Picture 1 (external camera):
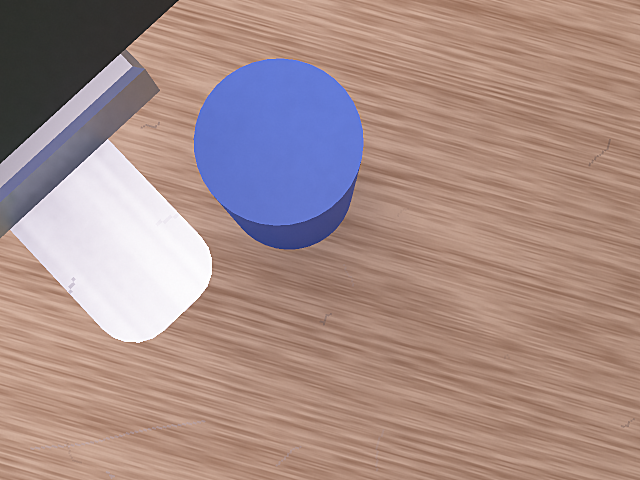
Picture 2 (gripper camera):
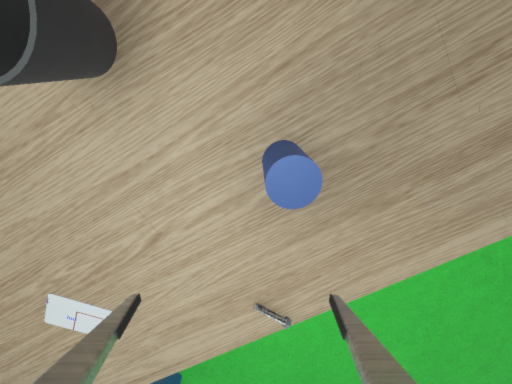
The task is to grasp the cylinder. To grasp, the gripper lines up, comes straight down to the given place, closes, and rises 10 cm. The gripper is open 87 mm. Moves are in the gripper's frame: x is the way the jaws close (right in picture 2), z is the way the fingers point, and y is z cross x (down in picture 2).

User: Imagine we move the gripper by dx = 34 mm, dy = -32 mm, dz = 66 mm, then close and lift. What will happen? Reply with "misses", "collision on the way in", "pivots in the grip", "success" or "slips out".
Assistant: misses

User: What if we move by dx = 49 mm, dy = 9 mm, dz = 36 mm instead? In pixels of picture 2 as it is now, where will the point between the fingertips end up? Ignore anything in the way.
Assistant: (318, 263)

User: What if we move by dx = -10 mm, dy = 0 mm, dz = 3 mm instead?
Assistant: (214, 291)

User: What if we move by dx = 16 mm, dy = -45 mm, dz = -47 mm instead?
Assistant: (293, 313)

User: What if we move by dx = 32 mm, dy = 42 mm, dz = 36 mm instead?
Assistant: (288, 303)
